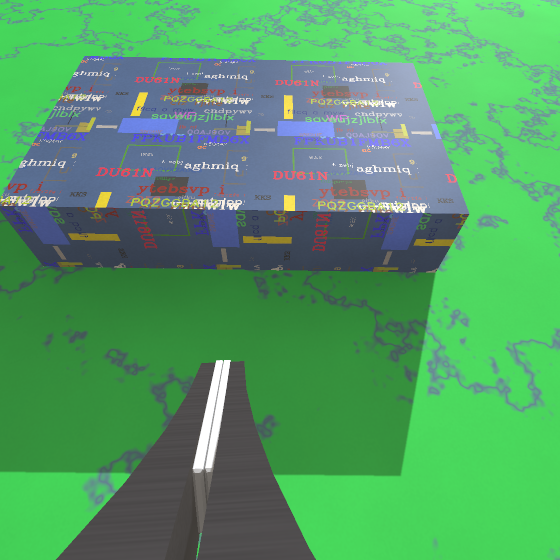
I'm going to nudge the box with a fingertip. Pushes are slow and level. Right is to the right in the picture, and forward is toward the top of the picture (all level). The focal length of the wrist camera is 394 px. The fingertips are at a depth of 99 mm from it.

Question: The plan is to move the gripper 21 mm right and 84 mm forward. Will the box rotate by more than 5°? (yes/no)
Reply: yes

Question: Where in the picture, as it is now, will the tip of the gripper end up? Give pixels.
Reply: (299, 165)

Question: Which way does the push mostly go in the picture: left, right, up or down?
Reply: up

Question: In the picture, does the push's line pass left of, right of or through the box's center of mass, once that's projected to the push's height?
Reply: Right of it

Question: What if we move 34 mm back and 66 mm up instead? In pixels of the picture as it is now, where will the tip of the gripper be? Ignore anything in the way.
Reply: (82, 526)

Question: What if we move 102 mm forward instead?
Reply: (245, 135)

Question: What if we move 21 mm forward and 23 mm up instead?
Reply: (222, 260)
